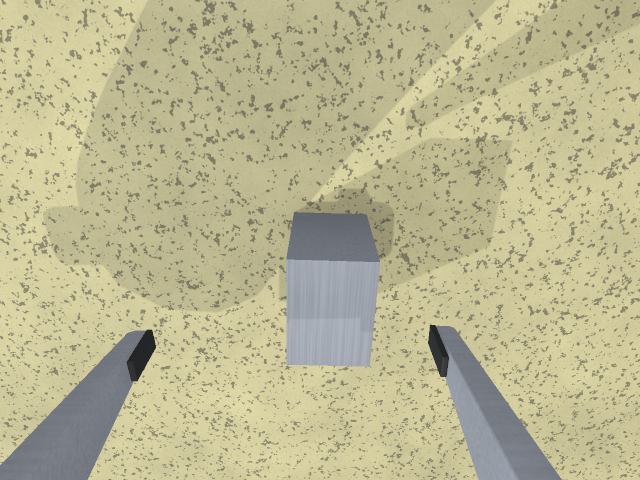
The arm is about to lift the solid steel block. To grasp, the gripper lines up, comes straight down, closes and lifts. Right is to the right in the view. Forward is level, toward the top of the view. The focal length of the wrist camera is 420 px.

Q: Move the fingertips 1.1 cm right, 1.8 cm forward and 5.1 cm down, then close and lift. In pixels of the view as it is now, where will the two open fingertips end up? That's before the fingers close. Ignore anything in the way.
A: (222, 219) and (430, 216)

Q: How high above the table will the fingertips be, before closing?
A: 2.3 cm

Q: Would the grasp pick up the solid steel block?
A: No

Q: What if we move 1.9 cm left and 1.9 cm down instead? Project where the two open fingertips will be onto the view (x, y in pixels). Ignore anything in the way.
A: (117, 303) and (358, 299)

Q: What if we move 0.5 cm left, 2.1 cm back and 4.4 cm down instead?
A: (189, 313) and (386, 310)

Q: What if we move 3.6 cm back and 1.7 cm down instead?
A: (187, 389) and (407, 386)

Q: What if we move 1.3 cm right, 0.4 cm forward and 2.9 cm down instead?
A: (220, 278) and (448, 274)

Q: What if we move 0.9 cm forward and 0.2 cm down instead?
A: (152, 306) and (430, 302)

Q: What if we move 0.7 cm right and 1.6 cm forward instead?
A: (170, 290) and (460, 285)

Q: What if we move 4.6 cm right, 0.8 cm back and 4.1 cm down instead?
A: (313, 290) and (520, 287)
